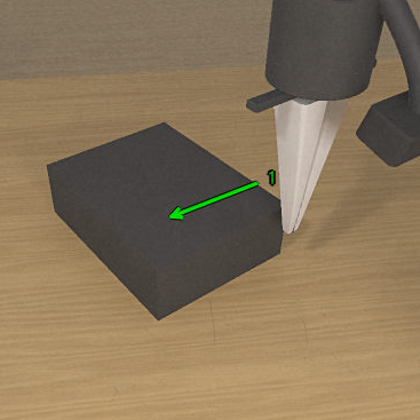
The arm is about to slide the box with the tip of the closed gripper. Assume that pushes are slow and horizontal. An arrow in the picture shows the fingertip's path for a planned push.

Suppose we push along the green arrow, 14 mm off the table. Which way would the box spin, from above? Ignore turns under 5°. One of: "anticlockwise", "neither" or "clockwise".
neither
